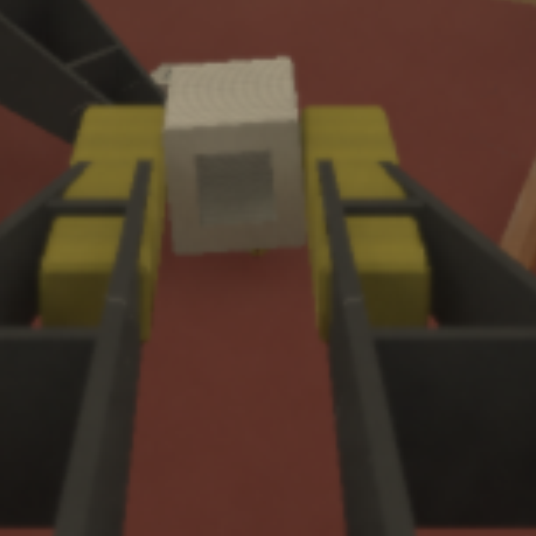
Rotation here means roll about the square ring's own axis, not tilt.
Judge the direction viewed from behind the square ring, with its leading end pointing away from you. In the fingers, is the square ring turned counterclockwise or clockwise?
counterclockwise
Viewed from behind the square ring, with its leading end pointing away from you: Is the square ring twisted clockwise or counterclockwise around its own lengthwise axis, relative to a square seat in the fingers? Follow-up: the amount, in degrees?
4° counterclockwise
